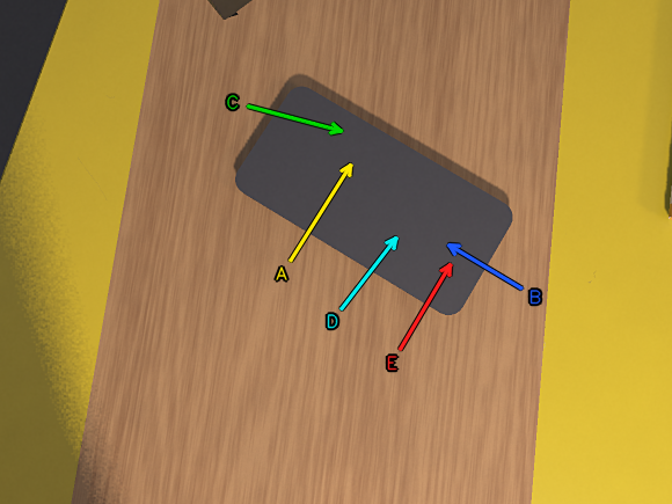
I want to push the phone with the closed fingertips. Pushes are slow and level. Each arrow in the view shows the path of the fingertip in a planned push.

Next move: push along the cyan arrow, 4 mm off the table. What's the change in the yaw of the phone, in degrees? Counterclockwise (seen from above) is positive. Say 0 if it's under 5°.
20
